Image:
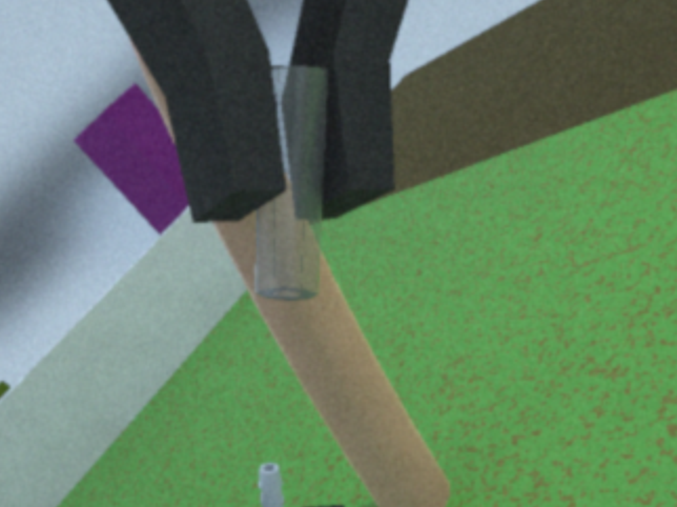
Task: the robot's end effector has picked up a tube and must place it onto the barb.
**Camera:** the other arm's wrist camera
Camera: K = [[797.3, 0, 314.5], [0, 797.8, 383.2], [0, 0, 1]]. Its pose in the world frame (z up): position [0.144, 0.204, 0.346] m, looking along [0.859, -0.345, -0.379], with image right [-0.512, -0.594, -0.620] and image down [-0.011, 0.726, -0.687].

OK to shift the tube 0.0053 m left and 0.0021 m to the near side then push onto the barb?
Not yet. Tilt the tube's tail end 6° left and 8° to the near side, pivoting on its leading end. Then make that move, and guide it straight on.
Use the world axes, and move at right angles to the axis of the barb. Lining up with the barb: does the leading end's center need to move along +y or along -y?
+y
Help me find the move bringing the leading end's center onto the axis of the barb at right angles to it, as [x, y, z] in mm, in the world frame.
[0.8, 4.8, 3.0]
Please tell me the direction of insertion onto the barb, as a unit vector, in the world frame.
[0.35, 0.46, -0.82]
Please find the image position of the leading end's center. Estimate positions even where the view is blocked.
(287, 293)
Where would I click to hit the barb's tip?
(269, 468)
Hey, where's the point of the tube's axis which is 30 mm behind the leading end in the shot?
(292, 87)
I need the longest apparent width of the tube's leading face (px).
63 px
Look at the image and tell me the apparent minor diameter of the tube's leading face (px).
13 px
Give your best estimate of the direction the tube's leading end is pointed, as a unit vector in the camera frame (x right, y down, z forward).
[-0.04, 0.95, 0.32]
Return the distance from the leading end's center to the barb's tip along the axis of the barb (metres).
0.0301 m
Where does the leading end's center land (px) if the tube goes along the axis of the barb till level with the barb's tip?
(299, 458)
